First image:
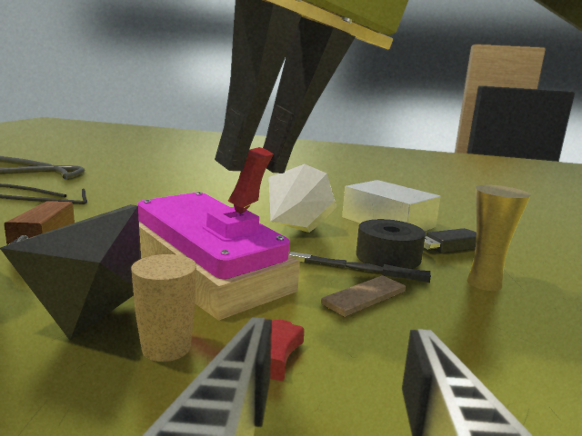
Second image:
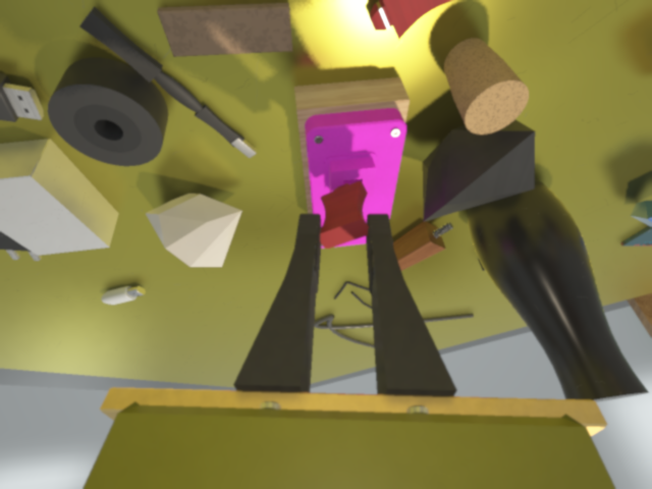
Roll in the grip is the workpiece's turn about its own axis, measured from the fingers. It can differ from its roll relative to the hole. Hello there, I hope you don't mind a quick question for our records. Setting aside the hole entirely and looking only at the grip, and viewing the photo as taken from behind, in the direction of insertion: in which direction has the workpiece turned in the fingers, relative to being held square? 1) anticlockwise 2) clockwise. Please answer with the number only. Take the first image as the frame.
1
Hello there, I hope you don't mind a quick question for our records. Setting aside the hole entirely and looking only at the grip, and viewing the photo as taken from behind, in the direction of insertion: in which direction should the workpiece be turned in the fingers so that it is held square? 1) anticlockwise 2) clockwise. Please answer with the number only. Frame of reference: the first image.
2
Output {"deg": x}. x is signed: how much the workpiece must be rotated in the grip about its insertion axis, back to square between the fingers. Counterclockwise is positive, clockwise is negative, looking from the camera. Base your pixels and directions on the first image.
{"deg": -25.4}
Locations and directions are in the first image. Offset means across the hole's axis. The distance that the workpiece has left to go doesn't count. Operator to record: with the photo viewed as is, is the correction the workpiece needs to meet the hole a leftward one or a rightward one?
Leftward
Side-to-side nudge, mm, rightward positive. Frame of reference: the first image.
-3 mm
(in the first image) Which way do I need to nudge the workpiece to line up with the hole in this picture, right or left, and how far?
Left, 3 mm
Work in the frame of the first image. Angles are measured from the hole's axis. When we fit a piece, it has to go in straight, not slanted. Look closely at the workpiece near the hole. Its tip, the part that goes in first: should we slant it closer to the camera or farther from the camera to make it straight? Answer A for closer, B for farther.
A
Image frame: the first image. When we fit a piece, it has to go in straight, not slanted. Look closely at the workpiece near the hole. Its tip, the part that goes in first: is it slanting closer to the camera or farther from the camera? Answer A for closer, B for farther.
B
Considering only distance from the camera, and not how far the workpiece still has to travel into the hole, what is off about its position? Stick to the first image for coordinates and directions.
It is too far from the camera
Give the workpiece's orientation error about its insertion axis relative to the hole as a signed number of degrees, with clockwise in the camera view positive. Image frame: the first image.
-25.4°
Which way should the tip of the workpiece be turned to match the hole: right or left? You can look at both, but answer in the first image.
Right
